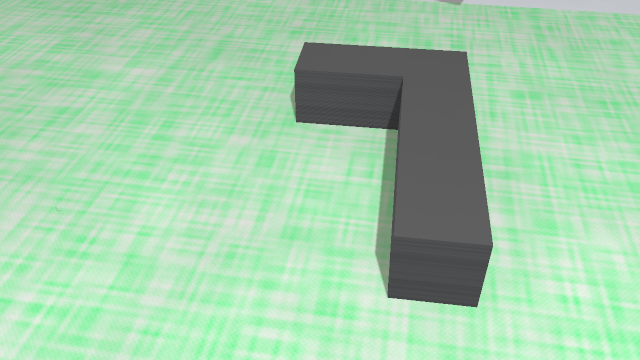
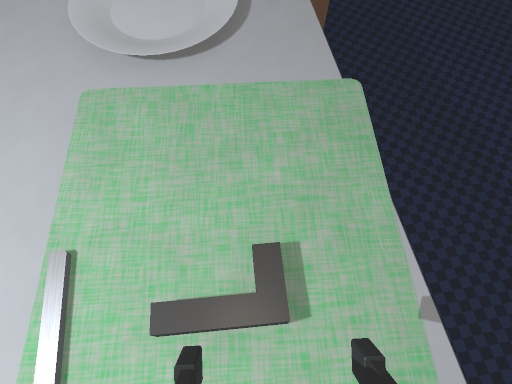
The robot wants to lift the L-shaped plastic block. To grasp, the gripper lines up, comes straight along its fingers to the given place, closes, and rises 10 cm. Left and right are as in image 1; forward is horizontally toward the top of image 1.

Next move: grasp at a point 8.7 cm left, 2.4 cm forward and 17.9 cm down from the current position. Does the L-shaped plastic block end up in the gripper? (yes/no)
yes
